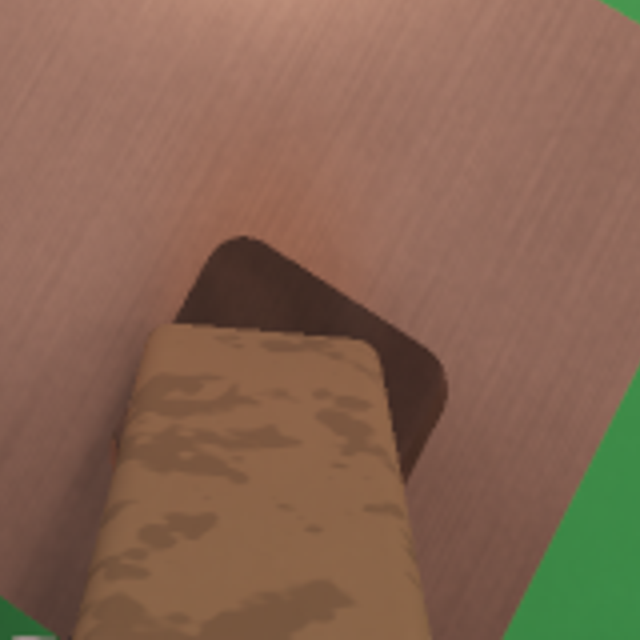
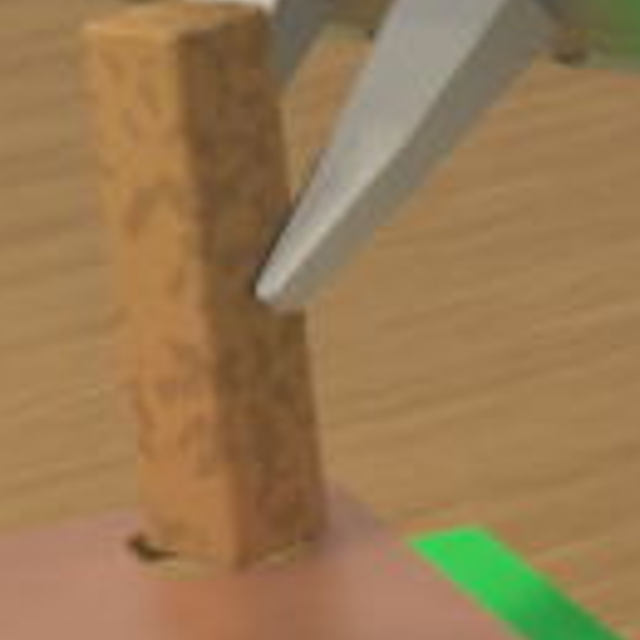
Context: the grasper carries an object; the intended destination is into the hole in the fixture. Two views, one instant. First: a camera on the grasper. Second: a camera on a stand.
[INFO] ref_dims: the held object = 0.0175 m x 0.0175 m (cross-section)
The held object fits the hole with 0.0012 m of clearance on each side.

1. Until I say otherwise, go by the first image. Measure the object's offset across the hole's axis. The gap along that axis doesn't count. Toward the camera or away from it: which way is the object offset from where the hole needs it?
Away

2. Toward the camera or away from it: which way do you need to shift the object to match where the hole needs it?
Toward

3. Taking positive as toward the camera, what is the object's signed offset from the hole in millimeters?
-2.6 mm

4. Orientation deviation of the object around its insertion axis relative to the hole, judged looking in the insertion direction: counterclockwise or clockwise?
counterclockwise

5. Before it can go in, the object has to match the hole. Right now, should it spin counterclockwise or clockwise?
clockwise

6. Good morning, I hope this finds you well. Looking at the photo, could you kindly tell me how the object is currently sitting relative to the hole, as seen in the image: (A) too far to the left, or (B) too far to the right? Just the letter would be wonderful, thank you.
A

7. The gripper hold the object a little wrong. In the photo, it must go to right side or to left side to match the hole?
Right side
